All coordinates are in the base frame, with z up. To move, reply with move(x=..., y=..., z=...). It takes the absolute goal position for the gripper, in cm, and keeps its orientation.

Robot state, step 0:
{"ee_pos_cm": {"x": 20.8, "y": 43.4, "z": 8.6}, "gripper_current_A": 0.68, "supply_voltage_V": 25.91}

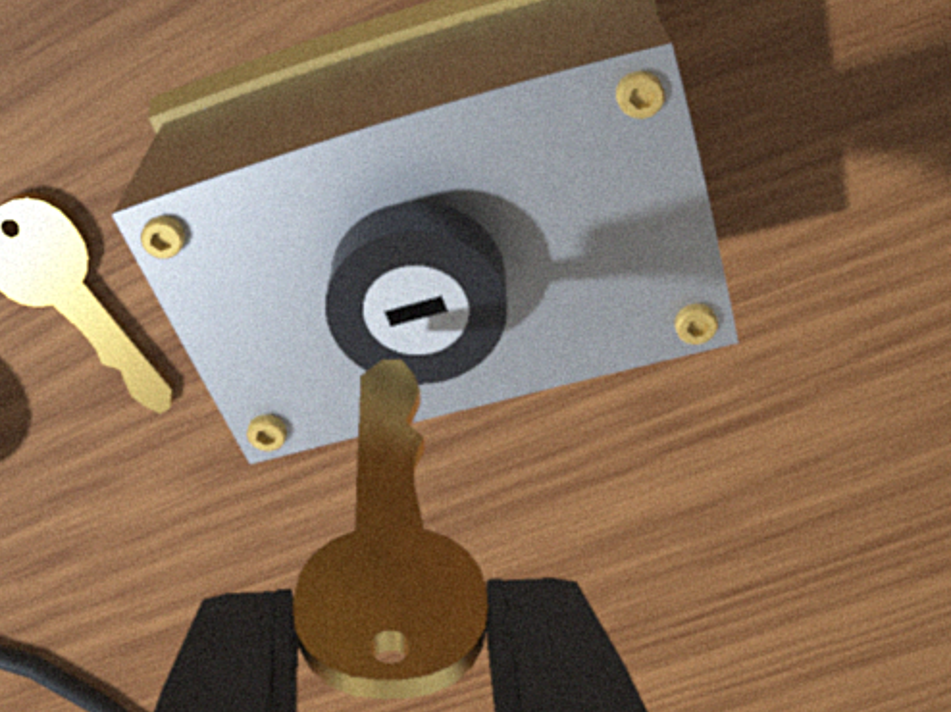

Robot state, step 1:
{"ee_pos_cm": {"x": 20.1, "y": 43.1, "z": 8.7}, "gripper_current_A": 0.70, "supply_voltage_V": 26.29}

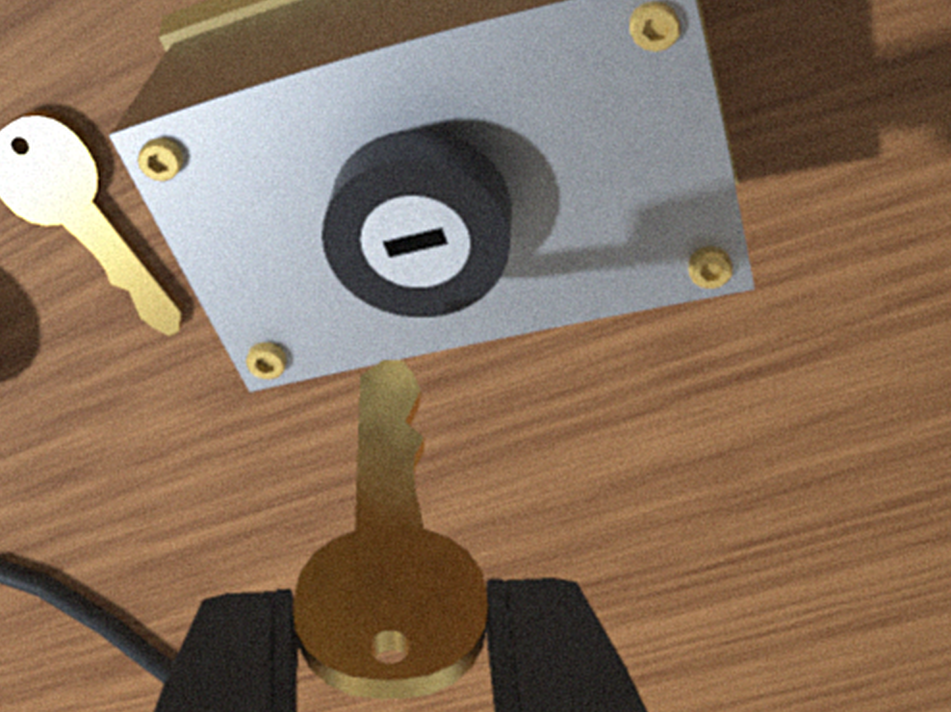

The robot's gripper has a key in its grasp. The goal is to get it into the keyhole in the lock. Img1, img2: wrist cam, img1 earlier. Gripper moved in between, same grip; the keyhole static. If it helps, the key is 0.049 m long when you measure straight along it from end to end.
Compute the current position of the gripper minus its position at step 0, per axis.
{"x": -0.7, "y": -0.3, "z": 0.1}

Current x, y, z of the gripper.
{"x": 20.1, "y": 43.1, "z": 8.7}

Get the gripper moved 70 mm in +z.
move(x=20.1, y=43.1, z=15.7)
